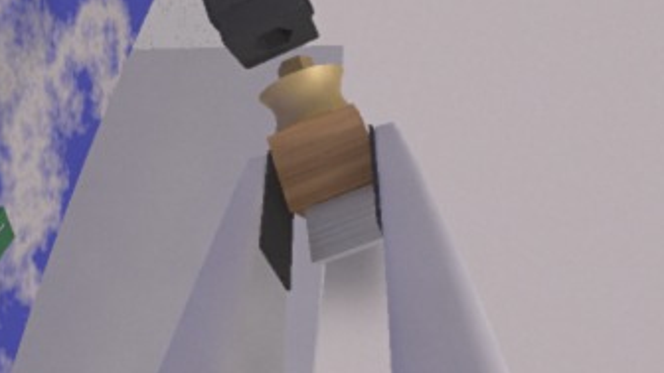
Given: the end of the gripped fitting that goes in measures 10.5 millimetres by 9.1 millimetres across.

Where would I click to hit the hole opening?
(273, 39)
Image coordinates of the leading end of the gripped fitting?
(294, 63)
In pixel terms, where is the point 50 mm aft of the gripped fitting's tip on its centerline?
(352, 232)
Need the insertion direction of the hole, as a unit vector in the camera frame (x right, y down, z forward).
[-0.36, -0.86, 0.36]
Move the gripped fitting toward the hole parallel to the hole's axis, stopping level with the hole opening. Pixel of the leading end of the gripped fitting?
(286, 43)
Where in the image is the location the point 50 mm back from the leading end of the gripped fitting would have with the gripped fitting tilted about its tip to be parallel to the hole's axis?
(361, 229)
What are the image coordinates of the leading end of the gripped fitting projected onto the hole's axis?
(281, 60)
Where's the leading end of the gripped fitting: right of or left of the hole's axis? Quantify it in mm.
Right, 2.9 mm
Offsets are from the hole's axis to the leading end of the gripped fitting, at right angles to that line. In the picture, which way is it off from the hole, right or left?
right
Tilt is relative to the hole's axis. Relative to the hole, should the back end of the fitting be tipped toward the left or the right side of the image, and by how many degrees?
Toward the right side, 3 degrees
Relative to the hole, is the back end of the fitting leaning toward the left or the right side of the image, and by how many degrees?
Toward the left side, 3 degrees
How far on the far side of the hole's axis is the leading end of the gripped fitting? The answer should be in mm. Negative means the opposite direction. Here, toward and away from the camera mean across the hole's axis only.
5.4
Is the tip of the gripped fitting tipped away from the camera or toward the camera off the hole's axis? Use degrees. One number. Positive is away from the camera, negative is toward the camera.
0
